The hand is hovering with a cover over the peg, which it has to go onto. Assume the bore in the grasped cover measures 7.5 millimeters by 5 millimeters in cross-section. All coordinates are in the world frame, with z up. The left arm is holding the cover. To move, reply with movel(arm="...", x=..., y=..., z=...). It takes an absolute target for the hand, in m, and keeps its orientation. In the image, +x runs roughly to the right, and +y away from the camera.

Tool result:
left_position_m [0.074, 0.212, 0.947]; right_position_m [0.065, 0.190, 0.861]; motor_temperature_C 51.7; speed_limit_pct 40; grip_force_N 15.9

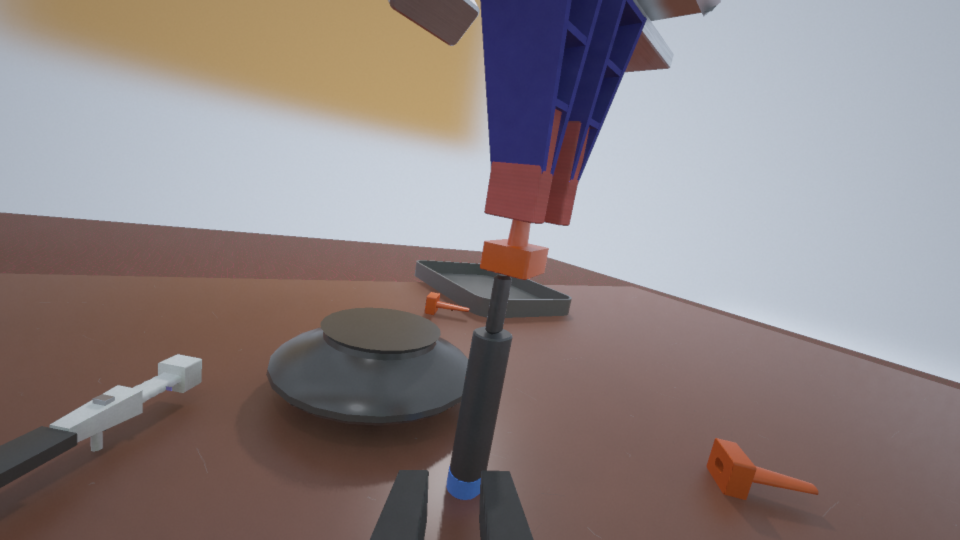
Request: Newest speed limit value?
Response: 40%
